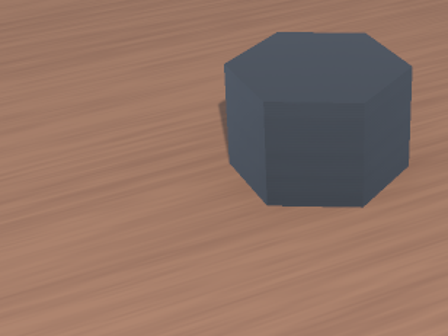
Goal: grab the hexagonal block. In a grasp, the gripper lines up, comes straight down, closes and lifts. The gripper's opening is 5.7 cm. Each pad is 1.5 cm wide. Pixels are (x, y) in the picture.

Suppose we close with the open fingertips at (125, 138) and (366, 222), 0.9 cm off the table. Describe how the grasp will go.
A finger catches its edge, and pushes it aside.
